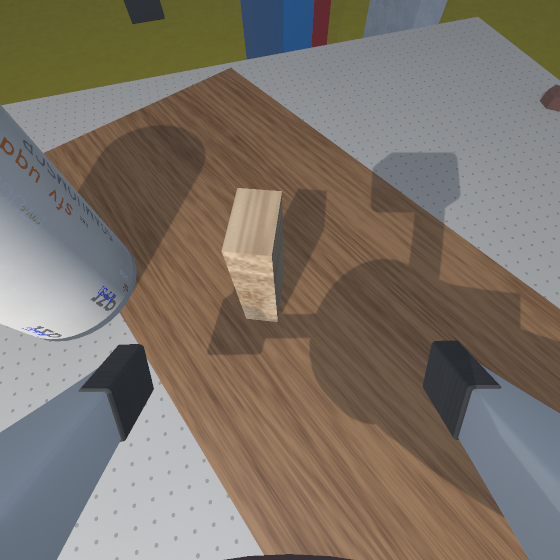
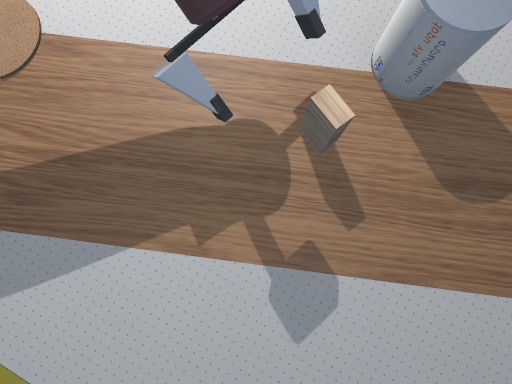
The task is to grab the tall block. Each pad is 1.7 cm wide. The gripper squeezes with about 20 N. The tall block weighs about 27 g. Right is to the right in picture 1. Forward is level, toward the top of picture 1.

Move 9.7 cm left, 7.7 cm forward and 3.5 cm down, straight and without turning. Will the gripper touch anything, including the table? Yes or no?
Yes

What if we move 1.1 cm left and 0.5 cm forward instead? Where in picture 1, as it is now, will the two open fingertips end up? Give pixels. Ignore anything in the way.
[122, 353] and [391, 350]
